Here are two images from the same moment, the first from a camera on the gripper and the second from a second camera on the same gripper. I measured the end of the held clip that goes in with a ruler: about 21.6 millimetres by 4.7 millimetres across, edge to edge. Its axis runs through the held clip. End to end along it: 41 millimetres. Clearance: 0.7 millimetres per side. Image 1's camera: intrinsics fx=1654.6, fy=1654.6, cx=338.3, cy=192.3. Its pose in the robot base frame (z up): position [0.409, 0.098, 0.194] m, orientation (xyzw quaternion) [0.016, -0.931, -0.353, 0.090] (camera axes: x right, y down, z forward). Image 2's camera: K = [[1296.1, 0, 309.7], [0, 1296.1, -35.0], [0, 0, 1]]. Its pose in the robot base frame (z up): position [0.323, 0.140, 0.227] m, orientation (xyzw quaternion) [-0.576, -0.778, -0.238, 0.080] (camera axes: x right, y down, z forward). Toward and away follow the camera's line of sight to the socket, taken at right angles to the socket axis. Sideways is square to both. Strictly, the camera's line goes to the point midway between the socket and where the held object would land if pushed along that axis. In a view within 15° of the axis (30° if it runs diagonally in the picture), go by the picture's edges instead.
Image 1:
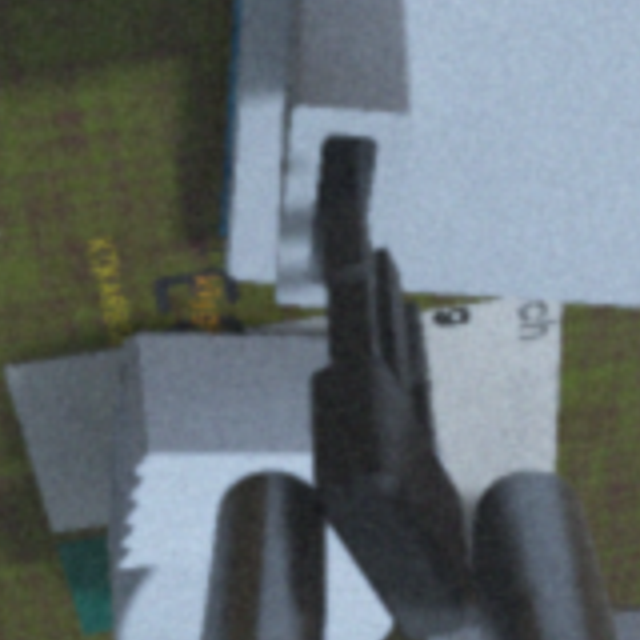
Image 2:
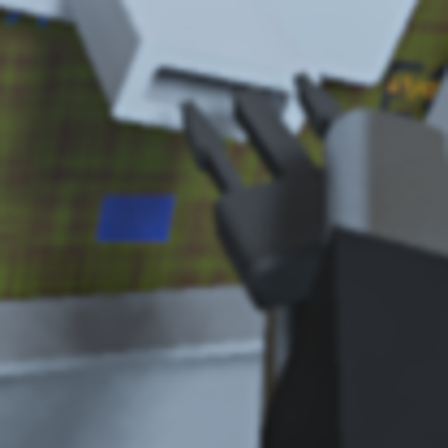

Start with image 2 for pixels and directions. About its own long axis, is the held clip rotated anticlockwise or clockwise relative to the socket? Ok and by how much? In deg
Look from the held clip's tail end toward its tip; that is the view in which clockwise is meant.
27 deg anticlockwise
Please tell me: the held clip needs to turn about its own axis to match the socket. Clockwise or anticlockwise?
Clockwise
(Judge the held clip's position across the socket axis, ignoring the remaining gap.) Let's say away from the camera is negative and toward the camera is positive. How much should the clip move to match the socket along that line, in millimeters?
-2.1 mm
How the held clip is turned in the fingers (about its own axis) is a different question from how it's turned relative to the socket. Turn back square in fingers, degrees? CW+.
+22°
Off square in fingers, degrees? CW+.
-22°
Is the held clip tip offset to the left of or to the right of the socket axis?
Right
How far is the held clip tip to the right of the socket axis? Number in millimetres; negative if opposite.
2.9
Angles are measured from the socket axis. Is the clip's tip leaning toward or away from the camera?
It's leaning away from the camera.
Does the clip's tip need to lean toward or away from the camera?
It needs to lean toward the camera.
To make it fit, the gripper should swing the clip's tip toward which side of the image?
Right
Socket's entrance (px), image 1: (341, 213)
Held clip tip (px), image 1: (372, 261)
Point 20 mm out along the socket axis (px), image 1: (341, 341)
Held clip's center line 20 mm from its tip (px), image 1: (384, 398)
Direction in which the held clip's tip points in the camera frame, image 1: [-0.04, -0.66, 0.75]
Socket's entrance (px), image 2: (219, 96)
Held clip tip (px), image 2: (245, 100)
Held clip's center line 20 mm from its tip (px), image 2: (293, 172)
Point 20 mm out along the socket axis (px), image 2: (261, 169)
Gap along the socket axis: 7.1 mm
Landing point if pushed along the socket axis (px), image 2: (230, 76)
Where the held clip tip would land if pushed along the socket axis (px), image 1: (371, 218)
